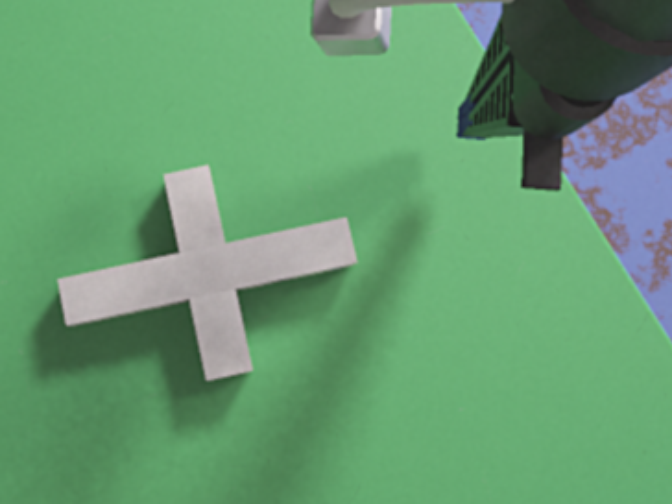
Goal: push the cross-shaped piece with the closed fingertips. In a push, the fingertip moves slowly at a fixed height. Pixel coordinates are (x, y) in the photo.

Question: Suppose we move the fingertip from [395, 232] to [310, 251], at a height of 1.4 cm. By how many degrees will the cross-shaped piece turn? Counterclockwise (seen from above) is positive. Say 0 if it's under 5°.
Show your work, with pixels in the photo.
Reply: In the photo, it goes mostly left.
The center of mass is at [207, 272].
The push's line passes through the center of mass.
Pushing left, through the center of mass, slides it with almost no turn.
Answer: 0
